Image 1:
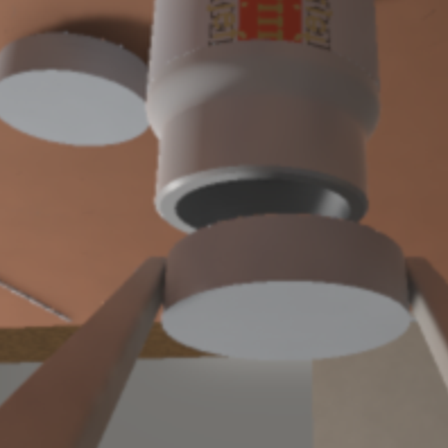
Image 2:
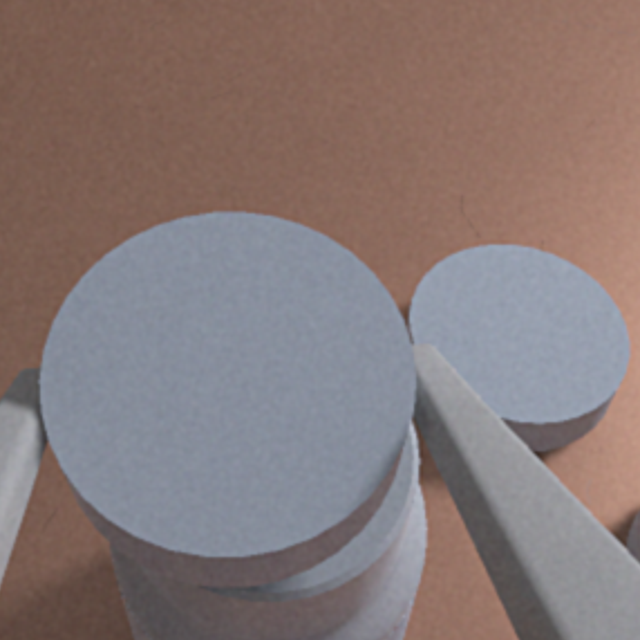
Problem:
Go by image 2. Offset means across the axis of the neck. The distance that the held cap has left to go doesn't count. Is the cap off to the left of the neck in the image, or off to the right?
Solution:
It's off to the left.
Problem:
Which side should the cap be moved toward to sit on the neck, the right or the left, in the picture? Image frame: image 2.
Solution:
right
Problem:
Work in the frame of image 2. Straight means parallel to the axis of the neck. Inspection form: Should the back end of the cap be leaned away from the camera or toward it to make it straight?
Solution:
The back end should be leaned 5.8° away from the camera.
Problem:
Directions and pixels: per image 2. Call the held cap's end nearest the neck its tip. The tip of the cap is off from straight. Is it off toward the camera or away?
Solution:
away
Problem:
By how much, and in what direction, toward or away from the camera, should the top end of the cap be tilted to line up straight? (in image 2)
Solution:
5.8° away from the camera
